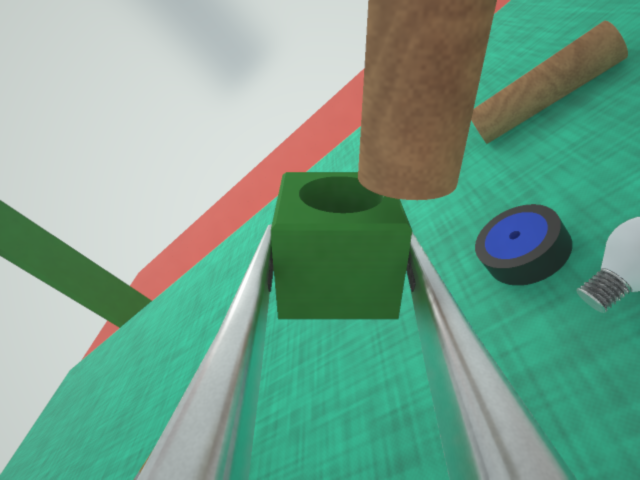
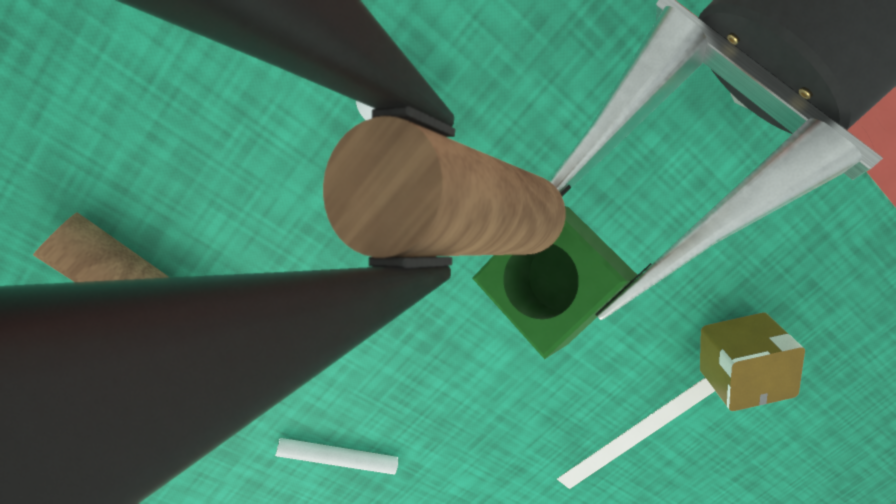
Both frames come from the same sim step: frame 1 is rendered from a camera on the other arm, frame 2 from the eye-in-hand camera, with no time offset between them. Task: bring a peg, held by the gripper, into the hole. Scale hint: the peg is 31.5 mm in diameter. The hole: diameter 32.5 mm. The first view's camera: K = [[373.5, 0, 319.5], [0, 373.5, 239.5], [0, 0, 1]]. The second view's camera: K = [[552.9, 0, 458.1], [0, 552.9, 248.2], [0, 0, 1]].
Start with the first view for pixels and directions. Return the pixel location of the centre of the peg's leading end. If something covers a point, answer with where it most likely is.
[406, 178]
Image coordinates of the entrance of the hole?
[341, 193]
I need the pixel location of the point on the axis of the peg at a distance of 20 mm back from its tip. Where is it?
[414, 115]
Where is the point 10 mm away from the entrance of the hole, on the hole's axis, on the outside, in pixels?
[341, 168]
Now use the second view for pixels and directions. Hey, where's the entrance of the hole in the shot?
[539, 280]
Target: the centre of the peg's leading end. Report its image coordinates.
[526, 214]
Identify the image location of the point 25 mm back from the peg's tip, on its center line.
[504, 210]
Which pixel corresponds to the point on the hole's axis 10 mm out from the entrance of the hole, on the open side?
[532, 281]
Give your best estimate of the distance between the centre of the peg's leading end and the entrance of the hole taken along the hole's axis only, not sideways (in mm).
14
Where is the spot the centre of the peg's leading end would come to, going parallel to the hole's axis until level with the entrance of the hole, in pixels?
[536, 216]
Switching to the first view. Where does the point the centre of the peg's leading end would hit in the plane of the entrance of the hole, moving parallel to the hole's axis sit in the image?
[401, 215]
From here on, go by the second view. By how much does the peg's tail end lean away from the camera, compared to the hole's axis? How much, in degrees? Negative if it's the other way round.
0
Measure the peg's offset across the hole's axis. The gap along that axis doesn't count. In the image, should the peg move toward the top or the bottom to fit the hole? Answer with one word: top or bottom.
bottom
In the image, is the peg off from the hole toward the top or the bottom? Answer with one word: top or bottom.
top
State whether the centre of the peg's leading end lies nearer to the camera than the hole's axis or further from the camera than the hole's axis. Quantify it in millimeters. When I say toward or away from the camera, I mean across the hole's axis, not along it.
2 mm further
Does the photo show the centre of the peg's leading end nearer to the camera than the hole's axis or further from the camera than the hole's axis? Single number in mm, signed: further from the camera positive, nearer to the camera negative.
+2
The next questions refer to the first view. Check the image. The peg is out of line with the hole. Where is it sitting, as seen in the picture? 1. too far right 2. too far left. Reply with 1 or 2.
1
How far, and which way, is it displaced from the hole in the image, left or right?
22 mm right
